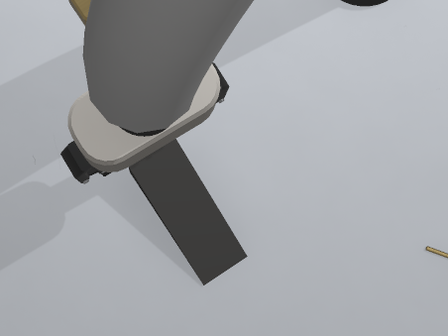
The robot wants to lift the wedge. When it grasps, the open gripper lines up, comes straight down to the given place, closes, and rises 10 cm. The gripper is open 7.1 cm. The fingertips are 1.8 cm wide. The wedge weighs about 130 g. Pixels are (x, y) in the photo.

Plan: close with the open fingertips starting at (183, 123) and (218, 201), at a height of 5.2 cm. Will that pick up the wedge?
No.
